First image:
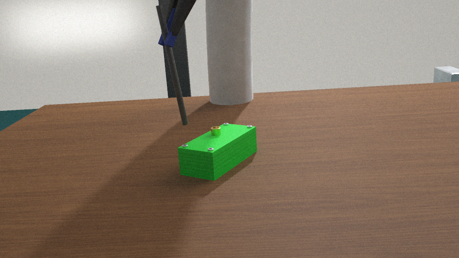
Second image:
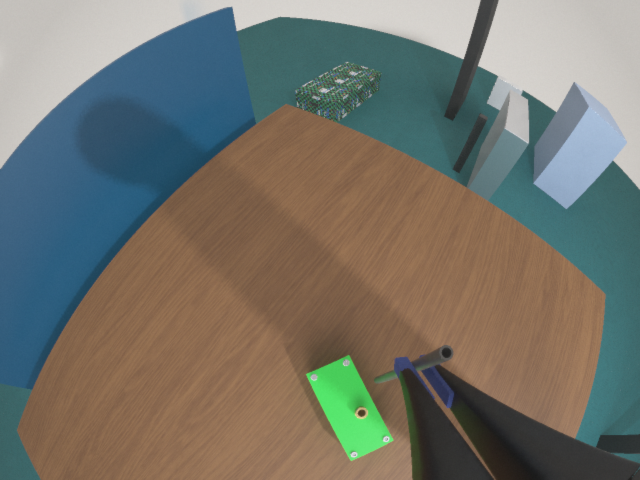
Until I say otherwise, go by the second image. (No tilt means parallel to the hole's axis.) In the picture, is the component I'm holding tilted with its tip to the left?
Yes
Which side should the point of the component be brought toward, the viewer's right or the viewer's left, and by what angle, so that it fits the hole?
The viewer's right, 2°
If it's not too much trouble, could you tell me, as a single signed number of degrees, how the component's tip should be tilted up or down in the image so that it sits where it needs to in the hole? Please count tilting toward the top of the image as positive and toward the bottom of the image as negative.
+7°
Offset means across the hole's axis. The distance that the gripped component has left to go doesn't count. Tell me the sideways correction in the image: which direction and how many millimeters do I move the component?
Left, 13.1 mm
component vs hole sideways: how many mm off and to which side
13.1 mm, right
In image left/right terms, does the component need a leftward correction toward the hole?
Yes
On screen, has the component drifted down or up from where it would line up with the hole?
Up
